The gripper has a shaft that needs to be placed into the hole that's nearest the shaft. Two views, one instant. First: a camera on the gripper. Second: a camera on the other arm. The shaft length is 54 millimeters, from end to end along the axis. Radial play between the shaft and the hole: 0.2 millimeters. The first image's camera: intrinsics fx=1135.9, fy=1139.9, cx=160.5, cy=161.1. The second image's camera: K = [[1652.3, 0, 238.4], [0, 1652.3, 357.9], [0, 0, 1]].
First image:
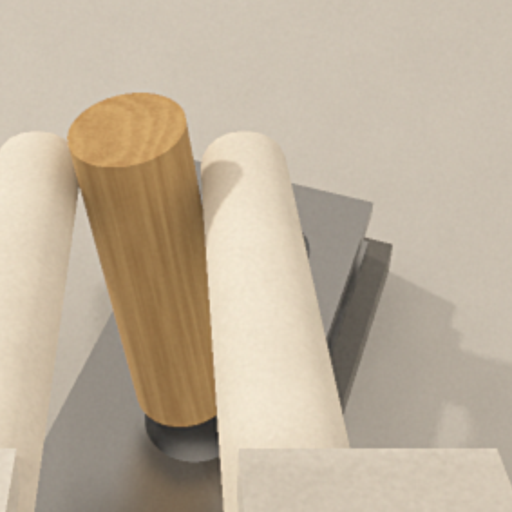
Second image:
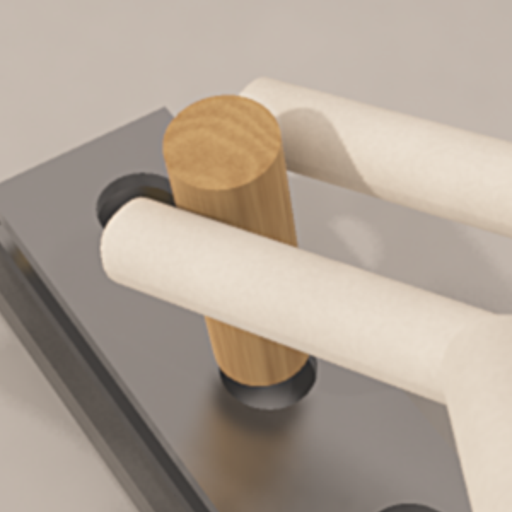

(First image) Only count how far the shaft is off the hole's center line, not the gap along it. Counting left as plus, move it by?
-1.3 mm

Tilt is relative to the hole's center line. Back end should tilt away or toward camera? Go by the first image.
toward

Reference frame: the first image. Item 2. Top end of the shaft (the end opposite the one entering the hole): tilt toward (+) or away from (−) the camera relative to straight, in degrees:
-4°

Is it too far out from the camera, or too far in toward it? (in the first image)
Too far out from the camera, 0.7 mm.

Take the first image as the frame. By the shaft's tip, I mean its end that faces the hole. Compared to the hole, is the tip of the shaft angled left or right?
Right.

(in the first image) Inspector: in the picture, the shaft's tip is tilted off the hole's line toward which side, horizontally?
Right

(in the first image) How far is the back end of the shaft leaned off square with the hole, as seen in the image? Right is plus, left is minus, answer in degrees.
-7°
